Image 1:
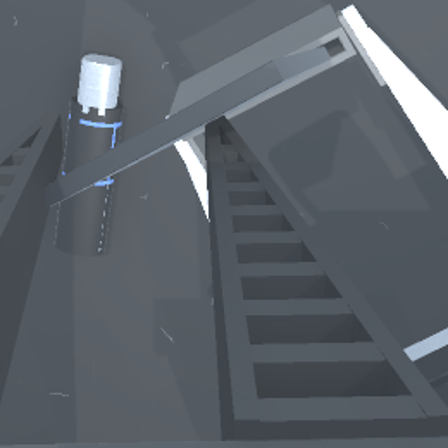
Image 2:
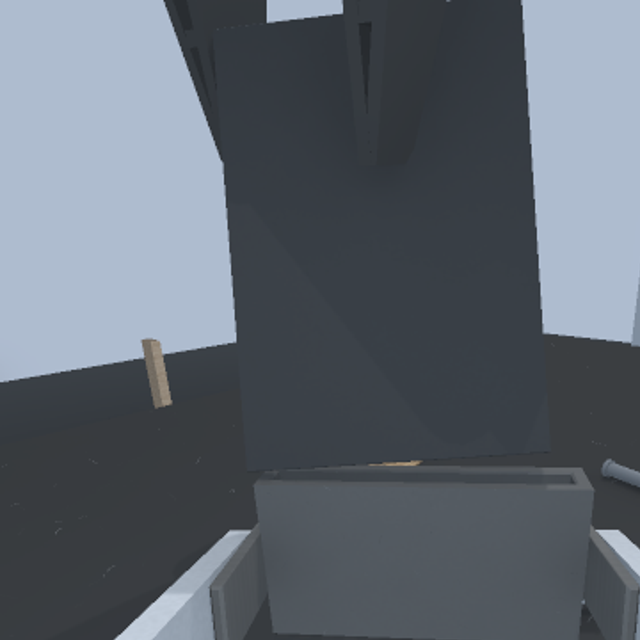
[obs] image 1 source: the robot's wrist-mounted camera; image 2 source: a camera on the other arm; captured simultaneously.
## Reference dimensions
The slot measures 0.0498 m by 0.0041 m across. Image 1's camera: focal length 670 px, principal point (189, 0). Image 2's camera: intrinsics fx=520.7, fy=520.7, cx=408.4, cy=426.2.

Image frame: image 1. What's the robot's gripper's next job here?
Swing the held tile's back end 12° to the right and 14° further from the camera, pivoting on its leading end. Shift the held tile 3 mm to the right and 2 mm nearer to the camera. Then push it straight in.

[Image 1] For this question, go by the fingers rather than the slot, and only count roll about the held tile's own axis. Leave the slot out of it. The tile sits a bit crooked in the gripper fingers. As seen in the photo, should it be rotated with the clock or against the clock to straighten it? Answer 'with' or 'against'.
with

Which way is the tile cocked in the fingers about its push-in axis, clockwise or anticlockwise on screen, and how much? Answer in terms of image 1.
anticlockwise, 28°
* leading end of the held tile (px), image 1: (247, 96)
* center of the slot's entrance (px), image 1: (260, 86)
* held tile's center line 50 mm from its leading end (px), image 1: (191, 121)
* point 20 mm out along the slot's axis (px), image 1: (260, 112)
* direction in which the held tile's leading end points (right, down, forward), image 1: [0.31, 0.04, 0.95]
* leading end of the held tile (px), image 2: (397, 461)
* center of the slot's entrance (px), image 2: (420, 476)
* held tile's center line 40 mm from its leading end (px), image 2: (379, 217)
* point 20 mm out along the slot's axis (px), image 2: (419, 357)
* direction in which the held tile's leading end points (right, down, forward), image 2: [0.07, 1.00, 0.02]
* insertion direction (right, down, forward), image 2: [0.02, 0.94, 0.33]
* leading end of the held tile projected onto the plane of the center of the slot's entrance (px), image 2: (397, 476)
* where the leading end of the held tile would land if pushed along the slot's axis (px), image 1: (247, 92)

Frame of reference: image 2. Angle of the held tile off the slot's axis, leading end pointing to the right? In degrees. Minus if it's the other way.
3

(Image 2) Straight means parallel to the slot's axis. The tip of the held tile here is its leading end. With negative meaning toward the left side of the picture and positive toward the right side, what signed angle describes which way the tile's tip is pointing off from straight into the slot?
+3°
